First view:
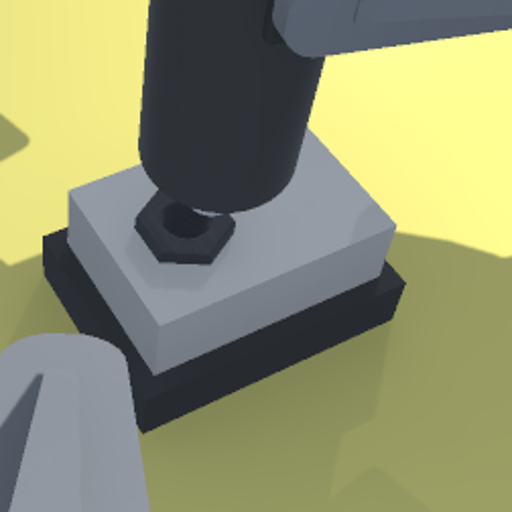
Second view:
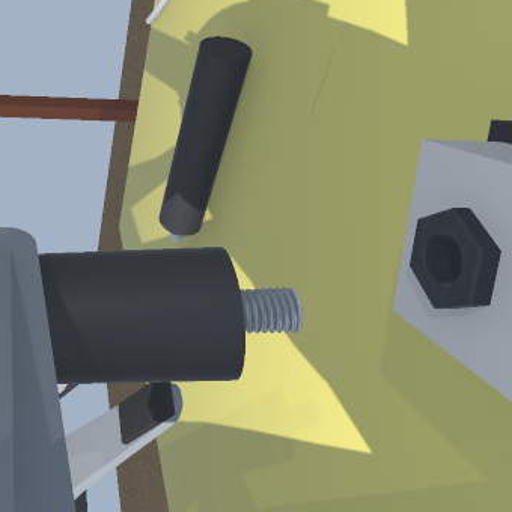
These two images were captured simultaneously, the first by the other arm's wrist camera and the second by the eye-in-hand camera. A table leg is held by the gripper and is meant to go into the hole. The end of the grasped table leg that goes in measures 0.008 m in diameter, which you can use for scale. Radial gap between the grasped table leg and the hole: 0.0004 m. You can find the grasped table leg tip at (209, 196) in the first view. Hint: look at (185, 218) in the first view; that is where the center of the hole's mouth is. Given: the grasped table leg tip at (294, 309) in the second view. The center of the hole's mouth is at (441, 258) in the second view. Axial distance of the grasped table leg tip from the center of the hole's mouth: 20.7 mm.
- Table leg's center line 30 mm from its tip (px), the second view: (126, 314)
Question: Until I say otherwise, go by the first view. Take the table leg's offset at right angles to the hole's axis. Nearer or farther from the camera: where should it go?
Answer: farther
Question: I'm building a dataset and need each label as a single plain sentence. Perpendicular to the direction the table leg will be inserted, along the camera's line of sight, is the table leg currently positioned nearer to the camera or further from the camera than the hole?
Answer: It is positioned nearer to the camera.
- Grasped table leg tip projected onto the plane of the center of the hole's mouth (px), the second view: (409, 313)
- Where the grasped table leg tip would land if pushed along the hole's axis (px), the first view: (197, 278)
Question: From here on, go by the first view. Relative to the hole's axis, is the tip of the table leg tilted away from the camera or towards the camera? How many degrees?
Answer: Away, 6.5 degrees
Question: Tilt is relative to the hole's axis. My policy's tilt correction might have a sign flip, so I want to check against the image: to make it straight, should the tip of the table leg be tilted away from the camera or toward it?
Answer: The tip should be tilted toward the camera.
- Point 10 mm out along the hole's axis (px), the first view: (190, 179)
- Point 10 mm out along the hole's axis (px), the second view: (381, 256)
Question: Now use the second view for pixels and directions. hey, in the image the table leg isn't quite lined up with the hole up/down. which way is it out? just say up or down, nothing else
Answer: down
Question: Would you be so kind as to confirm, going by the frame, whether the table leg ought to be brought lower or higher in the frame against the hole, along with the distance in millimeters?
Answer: Higher, 9.4 mm
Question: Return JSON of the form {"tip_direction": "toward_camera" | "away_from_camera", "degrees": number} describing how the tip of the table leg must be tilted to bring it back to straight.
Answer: {"tip_direction": "away_from_camera", "degrees": 5.3}
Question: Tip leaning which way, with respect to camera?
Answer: Toward the camera.
